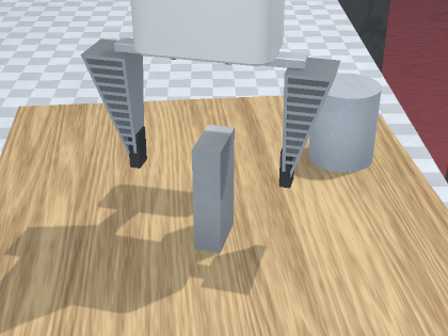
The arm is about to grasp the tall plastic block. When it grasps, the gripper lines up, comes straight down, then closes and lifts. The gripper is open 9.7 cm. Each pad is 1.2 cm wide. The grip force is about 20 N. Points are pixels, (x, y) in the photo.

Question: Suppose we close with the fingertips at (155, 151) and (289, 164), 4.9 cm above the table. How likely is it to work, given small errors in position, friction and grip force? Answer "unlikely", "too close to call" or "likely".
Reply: too close to call
